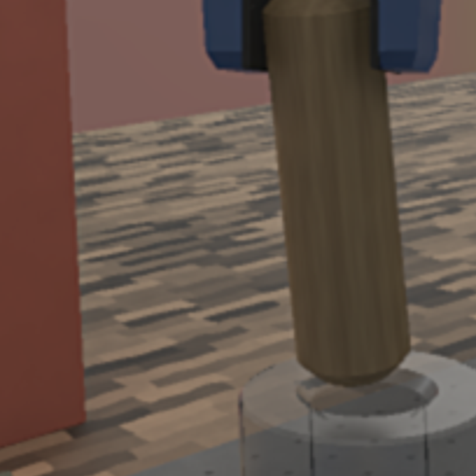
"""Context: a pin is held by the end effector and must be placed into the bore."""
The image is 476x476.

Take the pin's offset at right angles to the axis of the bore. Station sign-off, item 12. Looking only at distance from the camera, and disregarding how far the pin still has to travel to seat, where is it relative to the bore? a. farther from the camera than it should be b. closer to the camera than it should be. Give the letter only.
b
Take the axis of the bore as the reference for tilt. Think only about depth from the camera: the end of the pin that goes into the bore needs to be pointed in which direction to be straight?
Toward the camera
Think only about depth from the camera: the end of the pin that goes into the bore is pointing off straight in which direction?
Away from the camera
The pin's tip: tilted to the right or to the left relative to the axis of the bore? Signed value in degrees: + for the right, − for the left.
4
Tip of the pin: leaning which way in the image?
Right
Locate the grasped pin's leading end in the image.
(355, 369)
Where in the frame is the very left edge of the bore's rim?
(308, 390)
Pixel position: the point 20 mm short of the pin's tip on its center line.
(335, 155)
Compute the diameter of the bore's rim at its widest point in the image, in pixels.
117
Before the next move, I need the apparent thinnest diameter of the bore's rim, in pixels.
42
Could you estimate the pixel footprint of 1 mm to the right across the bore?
10.7
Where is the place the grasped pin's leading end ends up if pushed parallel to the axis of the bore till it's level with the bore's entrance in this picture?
(356, 403)
